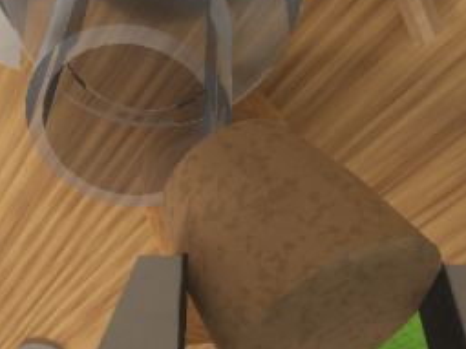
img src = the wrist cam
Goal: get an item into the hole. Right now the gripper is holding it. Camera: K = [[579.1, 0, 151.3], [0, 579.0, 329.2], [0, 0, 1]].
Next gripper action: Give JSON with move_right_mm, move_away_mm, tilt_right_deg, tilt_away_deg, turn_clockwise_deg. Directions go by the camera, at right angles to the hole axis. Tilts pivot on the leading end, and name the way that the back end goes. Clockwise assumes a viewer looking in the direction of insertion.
{"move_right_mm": -17.6, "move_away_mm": -0.7, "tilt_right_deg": -27, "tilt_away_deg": 1, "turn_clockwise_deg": 0}
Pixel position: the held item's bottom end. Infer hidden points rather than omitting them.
(231, 188)
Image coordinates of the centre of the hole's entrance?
(128, 128)
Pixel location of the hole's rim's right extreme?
(214, 134)
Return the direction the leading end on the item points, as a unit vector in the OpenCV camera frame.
[-0.39, -0.74, 0.55]
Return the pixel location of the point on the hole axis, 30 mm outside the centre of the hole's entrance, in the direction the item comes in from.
(108, 256)
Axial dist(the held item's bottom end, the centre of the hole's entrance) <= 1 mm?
no
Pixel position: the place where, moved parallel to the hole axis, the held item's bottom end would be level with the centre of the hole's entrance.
(230, 138)
